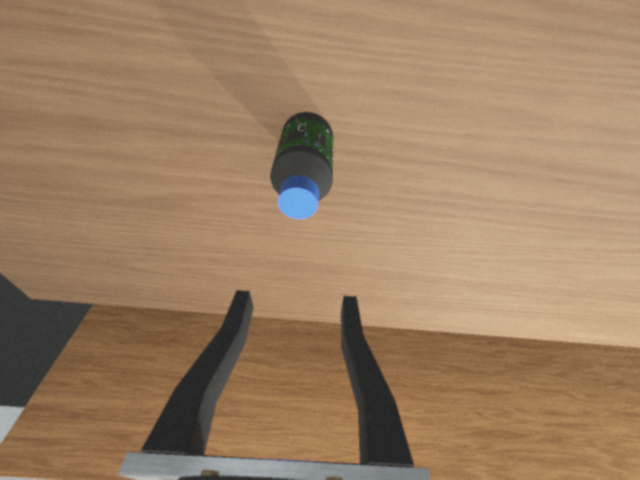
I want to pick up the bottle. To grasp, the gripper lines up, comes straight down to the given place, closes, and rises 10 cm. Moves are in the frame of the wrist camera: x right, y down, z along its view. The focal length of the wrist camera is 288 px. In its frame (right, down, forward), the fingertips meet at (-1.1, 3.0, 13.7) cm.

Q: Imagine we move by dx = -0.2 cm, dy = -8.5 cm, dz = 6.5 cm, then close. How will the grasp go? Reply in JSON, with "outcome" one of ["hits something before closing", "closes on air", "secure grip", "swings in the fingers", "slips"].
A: {"outcome": "slips"}

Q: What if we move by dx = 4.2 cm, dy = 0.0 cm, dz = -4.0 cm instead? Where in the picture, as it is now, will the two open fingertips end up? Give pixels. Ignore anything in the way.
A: (349, 324) and (476, 330)

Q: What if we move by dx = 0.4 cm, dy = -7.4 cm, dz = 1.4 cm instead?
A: (265, 153) and (346, 157)

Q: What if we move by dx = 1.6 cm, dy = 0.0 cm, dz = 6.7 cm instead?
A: (297, 280) and (357, 283)

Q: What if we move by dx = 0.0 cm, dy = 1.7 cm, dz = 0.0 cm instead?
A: (251, 335) and (341, 340)
